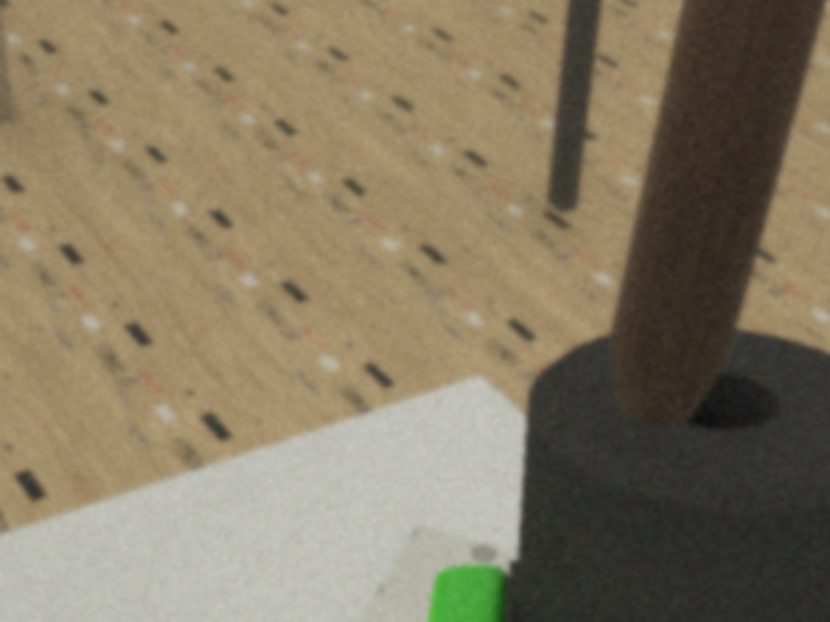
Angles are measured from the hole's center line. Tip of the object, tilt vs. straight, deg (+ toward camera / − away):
-3°
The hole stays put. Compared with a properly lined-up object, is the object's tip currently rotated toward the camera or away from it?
The tip is rotated 3° away from the camera.
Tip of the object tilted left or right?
Left
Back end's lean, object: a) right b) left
a
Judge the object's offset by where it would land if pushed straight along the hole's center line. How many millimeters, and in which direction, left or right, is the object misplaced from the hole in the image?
4.5 mm, left
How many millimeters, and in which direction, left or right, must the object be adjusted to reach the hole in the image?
4.5 mm, right
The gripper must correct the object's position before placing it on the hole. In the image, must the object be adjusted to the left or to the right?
To the right
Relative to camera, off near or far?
Near
